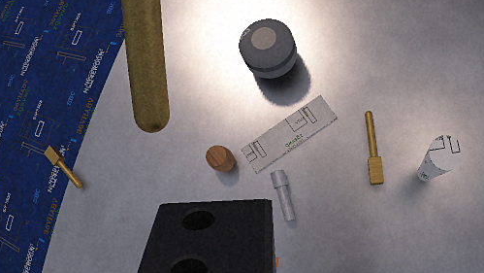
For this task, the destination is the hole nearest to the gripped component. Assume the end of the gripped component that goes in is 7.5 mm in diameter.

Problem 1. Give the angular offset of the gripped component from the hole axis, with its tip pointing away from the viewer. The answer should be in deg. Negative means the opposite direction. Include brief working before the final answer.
If it were straight, the gripped component would be seen about 66° from end-on
It's seen about 69° from end-on
Its rear end leans 69 - 66 = 3° away from the viewer, so its tip points toward the viewer
Final answer: -3
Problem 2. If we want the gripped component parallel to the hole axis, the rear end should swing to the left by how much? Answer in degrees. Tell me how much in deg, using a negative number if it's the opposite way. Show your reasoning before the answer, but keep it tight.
Tip at (153, 131)
20 mm back along its center line: (143, 37)
If it were straight, that would be at (137, 38)
The difference has a component of 6.5 px to the right
At about 5.13 px/mm, that's 6.5 / 5.13 = 1.3 mm
Its rear end leans asin(1.3 / 20) = 4° that way, so its tip points to the left
Final answer: 4
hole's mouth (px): (198, 218)
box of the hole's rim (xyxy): [182, 208, 214, 228]
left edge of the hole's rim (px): (182, 221)
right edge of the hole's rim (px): (214, 215)
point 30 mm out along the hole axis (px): (177, 100)
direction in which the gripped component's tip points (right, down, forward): [0.01, 0.87, 0.49]
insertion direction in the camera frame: [0.05, 0.84, 0.55]
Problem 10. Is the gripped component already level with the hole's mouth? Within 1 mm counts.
no
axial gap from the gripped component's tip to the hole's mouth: 24.0 mm
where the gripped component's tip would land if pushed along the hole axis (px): (173, 221)
